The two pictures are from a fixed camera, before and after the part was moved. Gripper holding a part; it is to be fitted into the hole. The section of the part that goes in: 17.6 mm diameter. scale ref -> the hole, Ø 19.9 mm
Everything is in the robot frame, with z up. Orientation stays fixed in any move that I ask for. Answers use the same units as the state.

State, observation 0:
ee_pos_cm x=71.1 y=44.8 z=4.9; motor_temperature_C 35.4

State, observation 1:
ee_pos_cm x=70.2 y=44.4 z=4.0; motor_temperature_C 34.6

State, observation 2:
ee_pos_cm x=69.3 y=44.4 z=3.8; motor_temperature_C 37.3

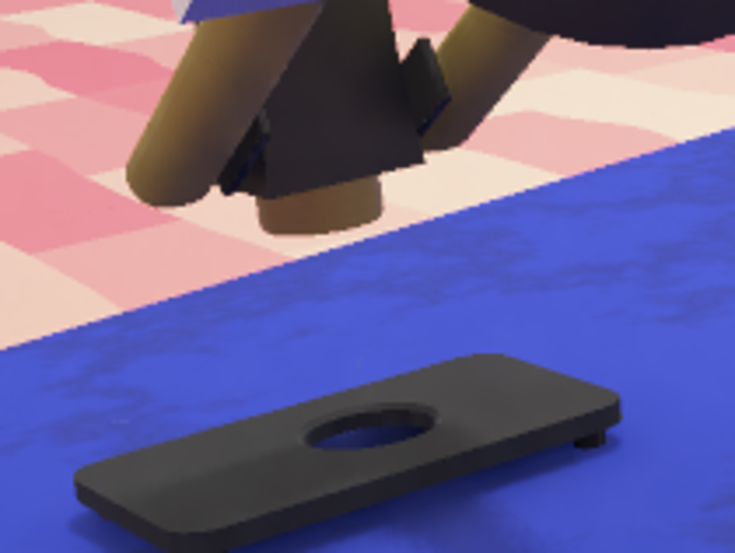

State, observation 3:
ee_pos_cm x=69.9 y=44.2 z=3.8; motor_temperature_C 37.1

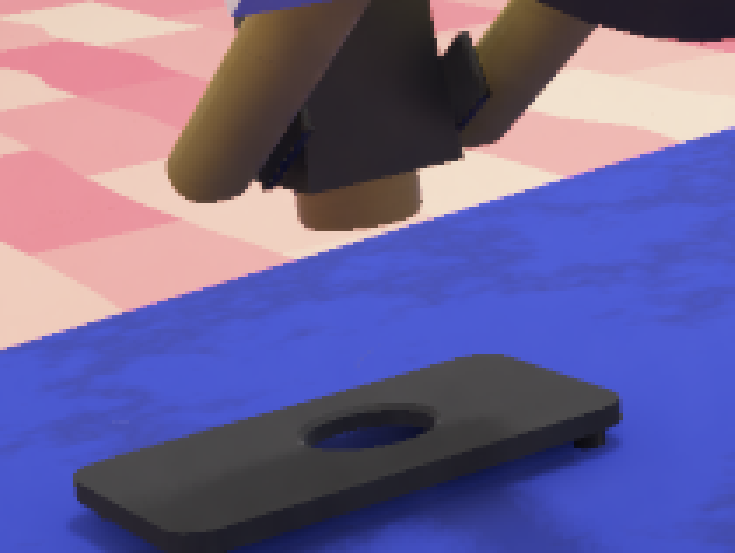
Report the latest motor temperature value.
37.1 C

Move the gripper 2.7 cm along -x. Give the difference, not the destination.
x=-2.7 y=0.0 z=0.0
